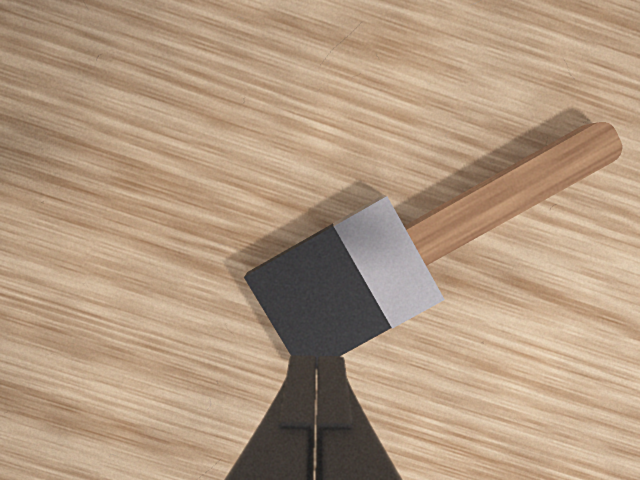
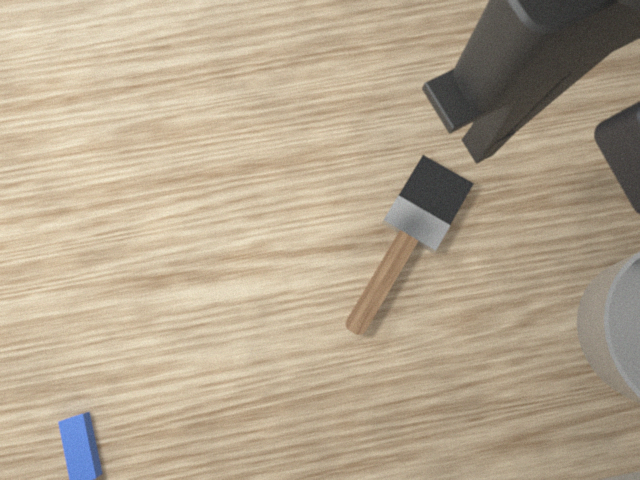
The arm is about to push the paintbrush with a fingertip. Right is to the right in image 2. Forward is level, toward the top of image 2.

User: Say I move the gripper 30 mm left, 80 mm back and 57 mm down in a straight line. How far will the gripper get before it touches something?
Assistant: All the way
